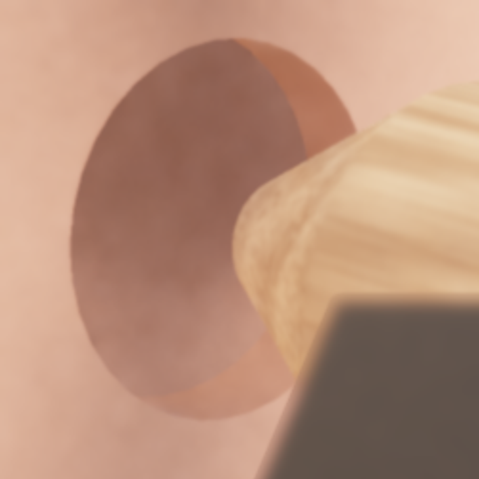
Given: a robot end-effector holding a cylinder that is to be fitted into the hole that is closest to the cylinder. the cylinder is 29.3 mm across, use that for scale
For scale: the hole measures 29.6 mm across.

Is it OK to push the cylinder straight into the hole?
No. Shift the cylinder 0.6 mm down in the image and 5.0 mm away from the camera. Then guide it straight in.
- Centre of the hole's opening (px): (232, 235)
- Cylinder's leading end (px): (282, 242)
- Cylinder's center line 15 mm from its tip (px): (436, 289)
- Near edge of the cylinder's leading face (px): (235, 227)
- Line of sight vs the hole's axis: 44 deg
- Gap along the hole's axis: 10.1 mm
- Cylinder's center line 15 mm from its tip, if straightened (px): (435, 292)
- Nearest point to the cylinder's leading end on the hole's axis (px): (327, 266)
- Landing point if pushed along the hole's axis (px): (186, 211)
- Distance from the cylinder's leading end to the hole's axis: 5.0 mm
